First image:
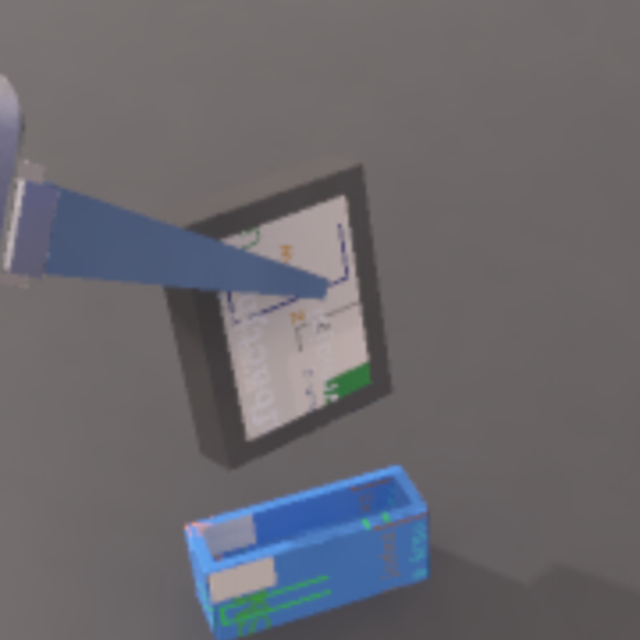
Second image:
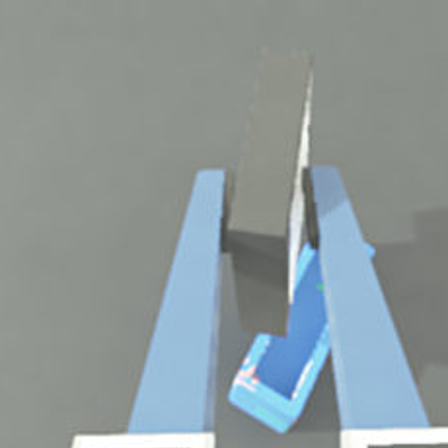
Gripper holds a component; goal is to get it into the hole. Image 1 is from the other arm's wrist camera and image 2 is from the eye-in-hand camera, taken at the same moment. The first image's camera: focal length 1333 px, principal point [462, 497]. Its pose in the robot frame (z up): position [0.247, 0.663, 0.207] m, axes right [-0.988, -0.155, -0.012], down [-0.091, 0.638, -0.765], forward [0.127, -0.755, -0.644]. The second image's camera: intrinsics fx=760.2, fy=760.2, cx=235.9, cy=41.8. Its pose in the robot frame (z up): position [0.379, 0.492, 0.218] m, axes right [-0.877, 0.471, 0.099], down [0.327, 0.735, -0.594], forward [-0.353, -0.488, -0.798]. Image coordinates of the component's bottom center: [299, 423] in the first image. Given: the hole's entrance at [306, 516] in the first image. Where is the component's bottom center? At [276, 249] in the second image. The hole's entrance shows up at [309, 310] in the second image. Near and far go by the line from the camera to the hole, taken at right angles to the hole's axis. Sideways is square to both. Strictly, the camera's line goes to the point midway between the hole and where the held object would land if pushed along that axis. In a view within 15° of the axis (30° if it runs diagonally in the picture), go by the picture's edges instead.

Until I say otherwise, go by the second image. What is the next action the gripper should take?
Tilt the component's back end 10 degrees to the right, pivoting on its bottom. Turn it 19 degrees clockwise, as seen from its back end. Move the component 14.0 mm to the right and 5.0 mm nearer to the camera. Then guide it straight in.
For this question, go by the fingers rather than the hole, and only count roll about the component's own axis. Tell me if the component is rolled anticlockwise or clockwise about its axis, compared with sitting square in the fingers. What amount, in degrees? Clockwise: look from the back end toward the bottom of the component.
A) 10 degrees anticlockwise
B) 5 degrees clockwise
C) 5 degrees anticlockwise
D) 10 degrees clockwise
D
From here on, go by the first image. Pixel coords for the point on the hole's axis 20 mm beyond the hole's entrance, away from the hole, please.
[298, 442]
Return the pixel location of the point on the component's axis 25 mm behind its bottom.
[281, 317]
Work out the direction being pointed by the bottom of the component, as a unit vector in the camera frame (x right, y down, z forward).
[0.09, 0.85, 0.52]
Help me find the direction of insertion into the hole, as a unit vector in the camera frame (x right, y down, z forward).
[0.01, 0.76, 0.64]
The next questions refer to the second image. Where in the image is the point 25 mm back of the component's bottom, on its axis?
[275, 200]
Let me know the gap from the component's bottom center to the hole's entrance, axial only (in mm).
13.6 mm
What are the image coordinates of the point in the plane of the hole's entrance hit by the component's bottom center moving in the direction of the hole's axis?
[269, 268]
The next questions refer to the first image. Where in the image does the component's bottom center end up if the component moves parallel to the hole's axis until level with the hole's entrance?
[305, 473]
